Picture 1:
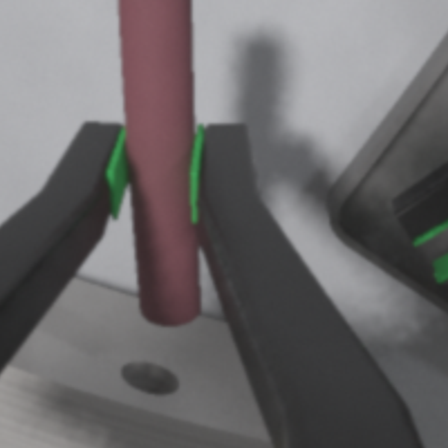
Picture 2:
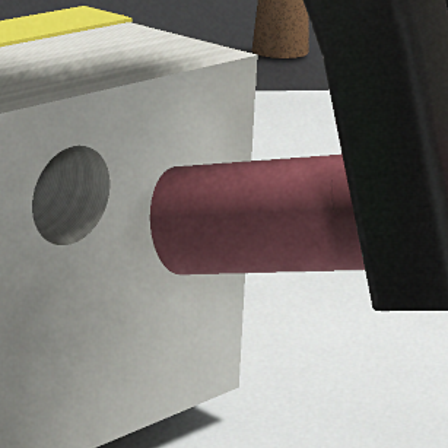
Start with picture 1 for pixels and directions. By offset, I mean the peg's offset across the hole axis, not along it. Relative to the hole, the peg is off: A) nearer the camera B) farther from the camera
A
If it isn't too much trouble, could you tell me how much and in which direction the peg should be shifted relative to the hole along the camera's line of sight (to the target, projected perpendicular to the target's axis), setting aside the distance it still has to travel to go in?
2.2 mm away from the camera
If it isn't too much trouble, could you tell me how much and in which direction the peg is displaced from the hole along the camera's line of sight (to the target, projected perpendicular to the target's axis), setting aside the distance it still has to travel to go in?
2.2 mm toward the camera
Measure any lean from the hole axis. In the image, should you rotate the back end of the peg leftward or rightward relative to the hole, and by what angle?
Rightward, 15°
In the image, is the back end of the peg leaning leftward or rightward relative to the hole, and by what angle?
Leftward, 15°
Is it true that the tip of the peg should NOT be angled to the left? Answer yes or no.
no
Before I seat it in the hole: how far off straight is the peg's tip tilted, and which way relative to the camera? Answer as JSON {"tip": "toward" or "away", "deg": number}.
{"tip": "away", "deg": 15}
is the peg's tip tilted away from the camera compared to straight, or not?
yes
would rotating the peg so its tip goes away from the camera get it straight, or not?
no
